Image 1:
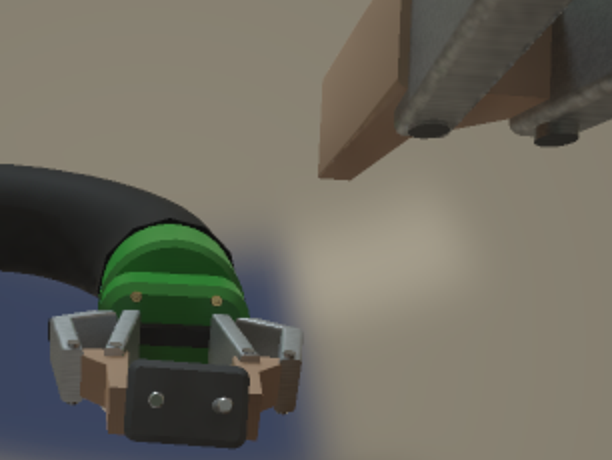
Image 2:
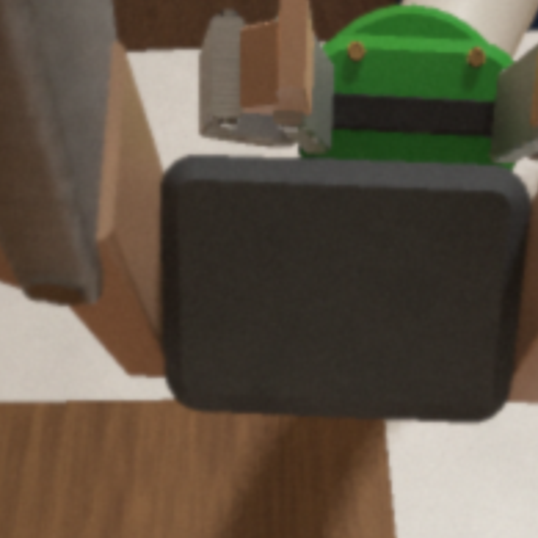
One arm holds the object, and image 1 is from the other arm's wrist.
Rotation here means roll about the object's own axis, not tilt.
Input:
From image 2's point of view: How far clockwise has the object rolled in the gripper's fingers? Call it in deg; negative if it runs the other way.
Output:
-2
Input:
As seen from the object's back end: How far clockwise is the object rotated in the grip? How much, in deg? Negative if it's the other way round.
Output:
-2
